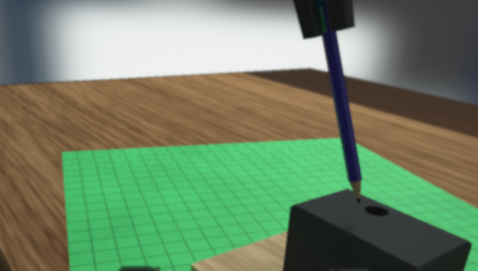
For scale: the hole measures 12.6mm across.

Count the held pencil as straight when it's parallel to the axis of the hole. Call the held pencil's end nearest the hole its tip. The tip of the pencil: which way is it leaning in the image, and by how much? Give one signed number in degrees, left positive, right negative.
-19.2°

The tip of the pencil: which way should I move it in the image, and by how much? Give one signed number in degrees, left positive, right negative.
19.2°

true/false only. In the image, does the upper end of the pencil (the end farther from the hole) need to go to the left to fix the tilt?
false

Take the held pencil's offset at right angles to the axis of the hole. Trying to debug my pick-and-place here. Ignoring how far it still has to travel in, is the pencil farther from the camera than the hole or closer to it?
Closer

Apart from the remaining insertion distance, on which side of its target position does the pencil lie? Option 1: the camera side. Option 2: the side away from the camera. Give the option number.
1

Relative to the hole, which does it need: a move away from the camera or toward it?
away

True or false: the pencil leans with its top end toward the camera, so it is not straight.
False

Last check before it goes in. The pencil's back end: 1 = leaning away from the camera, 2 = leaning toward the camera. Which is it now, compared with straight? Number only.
1

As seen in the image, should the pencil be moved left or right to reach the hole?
Right

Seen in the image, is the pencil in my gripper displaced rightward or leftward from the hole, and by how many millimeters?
Leftward, 9 mm

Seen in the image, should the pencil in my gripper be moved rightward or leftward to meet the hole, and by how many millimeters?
Rightward, 9 mm
